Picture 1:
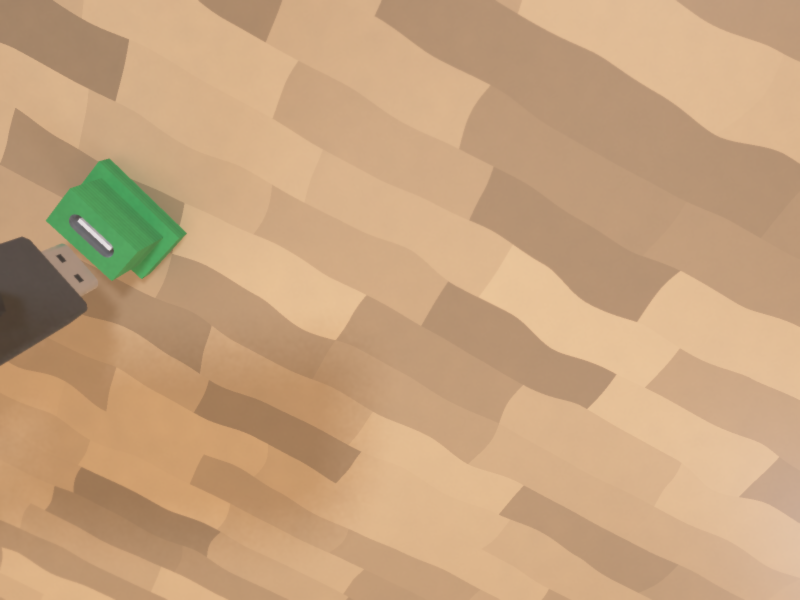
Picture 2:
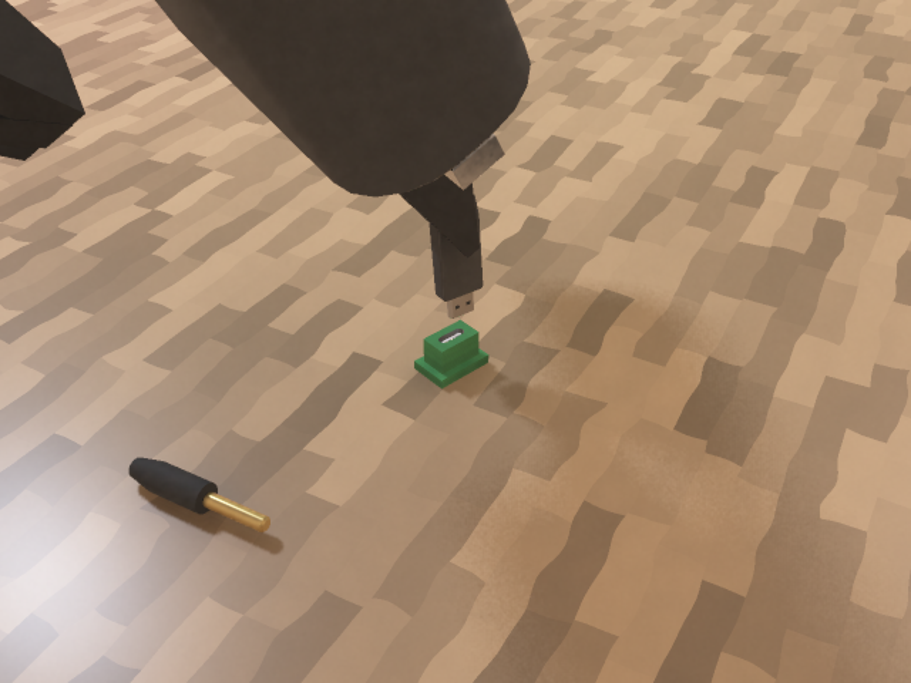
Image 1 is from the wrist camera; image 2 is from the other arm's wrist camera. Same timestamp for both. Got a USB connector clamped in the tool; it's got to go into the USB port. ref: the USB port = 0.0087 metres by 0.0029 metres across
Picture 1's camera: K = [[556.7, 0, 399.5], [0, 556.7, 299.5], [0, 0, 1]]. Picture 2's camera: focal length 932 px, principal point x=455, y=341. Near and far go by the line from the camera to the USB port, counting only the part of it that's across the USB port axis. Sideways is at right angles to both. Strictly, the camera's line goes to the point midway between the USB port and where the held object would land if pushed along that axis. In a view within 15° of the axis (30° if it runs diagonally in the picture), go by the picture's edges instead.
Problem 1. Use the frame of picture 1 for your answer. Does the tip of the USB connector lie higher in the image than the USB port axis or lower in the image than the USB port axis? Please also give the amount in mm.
3.2 mm lower
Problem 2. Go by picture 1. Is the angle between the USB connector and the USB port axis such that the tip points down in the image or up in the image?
down
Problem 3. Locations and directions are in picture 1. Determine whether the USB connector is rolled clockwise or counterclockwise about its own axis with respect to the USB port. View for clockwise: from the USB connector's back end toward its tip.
clockwise
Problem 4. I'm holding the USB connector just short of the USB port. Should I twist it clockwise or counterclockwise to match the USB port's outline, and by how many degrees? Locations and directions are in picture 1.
Counterclockwise, 8 degrees.
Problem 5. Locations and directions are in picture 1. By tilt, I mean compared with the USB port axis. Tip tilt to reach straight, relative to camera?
5° toward the camera.
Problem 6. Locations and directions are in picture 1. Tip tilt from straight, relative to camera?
5° away from the camera.
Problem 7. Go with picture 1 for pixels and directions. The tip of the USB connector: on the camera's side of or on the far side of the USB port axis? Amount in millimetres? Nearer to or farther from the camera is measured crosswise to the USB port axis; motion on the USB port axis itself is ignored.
0.4 mm to the camera's side
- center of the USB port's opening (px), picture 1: x=91, y=236
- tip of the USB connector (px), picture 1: x=78, y=266
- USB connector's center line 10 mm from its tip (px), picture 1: x=33, y=287
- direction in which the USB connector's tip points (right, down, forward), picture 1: [0.08, -0.35, 0.94]
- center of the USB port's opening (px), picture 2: x=451, y=335
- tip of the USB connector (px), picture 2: x=461, y=313
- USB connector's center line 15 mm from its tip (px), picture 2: x=457, y=266
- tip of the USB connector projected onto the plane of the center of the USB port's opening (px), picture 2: x=461, y=332
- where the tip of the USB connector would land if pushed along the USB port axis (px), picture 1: x=104, y=252
